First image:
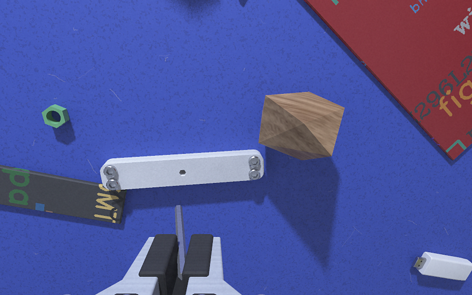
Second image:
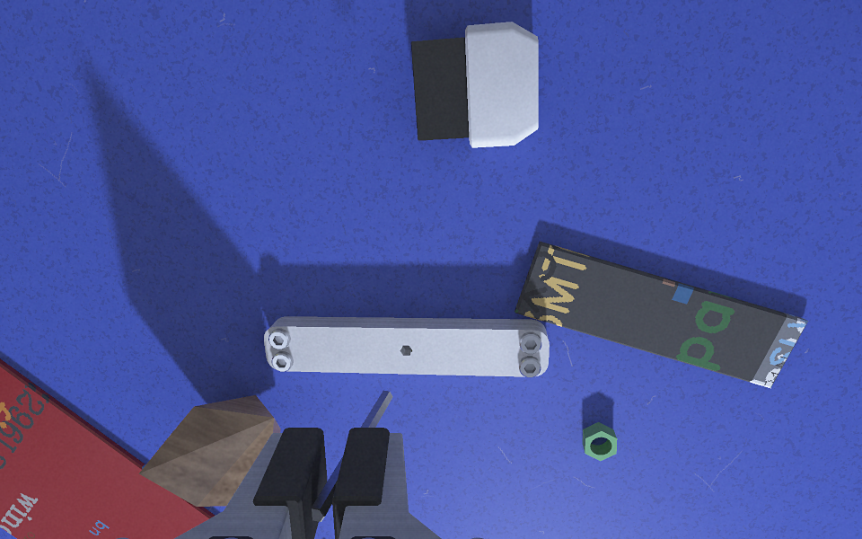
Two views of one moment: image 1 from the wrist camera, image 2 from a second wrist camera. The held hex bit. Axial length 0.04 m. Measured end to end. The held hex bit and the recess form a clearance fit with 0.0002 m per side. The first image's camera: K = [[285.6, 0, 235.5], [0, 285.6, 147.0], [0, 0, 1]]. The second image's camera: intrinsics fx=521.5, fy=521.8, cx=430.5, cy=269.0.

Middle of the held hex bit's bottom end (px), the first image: (178, 207)
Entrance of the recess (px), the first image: (182, 172)
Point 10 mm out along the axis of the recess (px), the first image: (181, 181)
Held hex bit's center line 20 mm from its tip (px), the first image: (180, 235)
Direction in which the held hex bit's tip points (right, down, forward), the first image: [-0.22, -0.34, 0.91]
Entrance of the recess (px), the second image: (406, 350)
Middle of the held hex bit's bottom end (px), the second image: (386, 395)
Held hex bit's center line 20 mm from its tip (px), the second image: (358, 444)
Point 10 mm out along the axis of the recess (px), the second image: (401, 366)
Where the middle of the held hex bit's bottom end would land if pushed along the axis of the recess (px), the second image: (405, 341)
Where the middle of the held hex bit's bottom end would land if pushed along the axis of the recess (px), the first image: (183, 178)
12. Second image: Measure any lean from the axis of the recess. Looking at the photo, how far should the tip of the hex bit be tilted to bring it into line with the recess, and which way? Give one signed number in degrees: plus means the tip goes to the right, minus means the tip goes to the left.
-7°
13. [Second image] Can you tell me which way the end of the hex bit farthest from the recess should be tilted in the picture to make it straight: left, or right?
Right
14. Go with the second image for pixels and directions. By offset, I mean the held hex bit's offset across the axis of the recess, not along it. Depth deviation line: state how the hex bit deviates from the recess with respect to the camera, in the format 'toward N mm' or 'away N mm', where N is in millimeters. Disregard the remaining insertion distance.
toward 2.8 mm
